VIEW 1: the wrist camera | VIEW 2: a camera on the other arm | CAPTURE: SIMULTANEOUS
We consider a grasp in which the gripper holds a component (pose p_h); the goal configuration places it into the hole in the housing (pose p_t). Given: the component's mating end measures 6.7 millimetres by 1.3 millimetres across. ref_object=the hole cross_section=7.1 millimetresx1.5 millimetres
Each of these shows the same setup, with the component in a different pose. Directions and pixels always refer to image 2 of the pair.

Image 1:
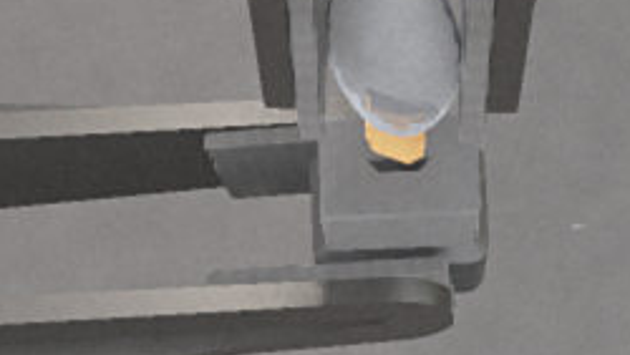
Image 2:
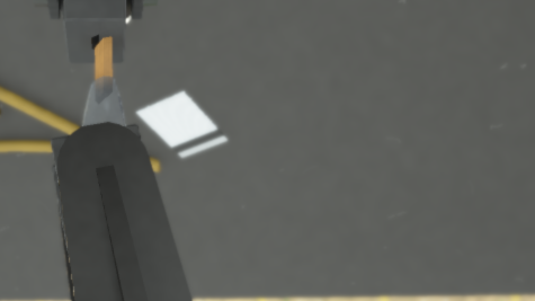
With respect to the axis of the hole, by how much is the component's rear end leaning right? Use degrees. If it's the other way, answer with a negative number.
0.6
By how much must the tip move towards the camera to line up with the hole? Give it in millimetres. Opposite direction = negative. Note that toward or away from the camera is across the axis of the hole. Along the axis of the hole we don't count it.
-1
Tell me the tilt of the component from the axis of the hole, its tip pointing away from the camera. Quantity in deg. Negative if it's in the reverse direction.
-0.4

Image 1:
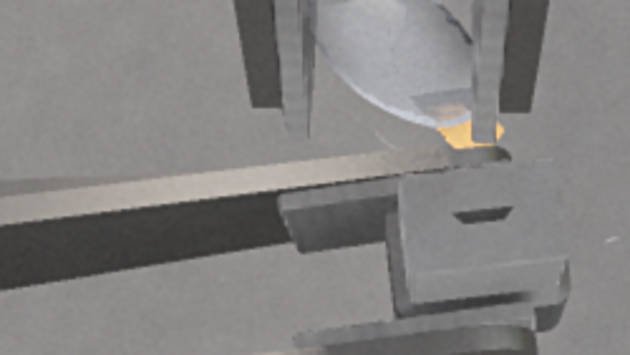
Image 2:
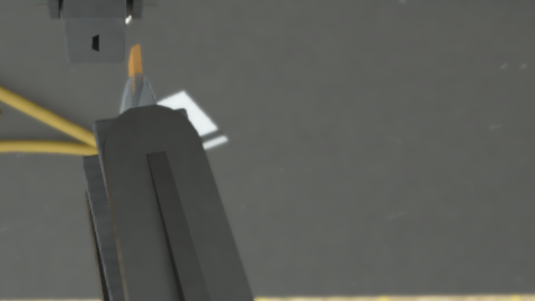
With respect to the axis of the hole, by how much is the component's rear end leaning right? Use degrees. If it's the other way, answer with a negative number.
2.0
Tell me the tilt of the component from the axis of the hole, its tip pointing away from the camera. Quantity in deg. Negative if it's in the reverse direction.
21.1

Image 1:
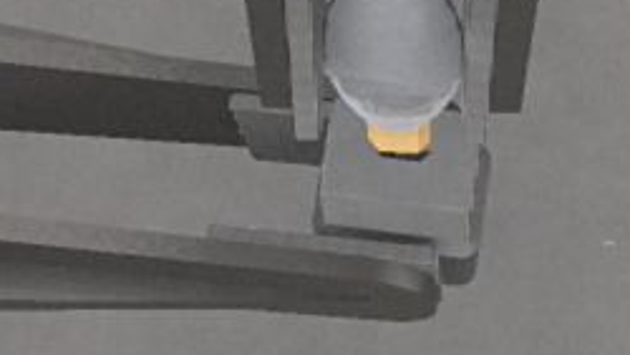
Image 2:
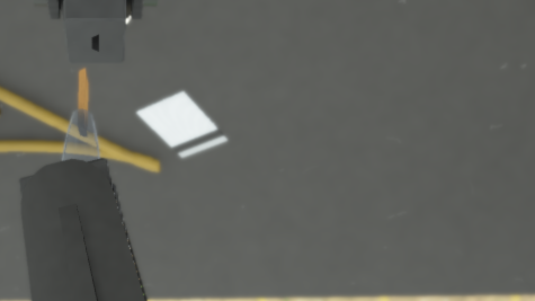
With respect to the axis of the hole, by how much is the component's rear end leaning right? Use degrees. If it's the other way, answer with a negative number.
-0.7
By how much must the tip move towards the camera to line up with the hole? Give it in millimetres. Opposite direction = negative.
0
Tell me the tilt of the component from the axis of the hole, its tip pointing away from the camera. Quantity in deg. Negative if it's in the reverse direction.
0.8

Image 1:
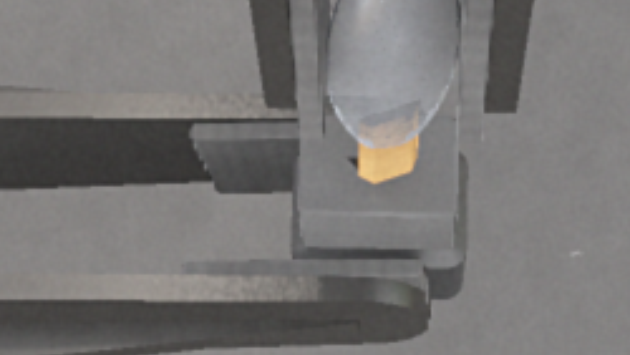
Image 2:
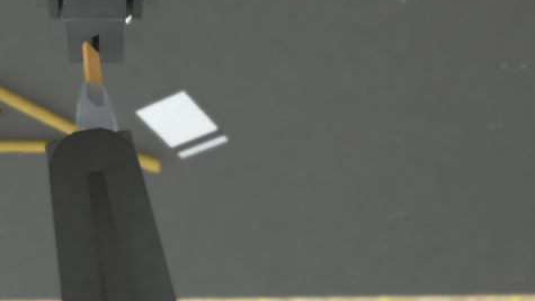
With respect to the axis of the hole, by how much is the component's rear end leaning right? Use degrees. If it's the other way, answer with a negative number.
5.3
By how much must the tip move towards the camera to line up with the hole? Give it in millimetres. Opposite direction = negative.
1
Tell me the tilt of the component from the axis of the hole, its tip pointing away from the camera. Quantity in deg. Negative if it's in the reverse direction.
-0.7
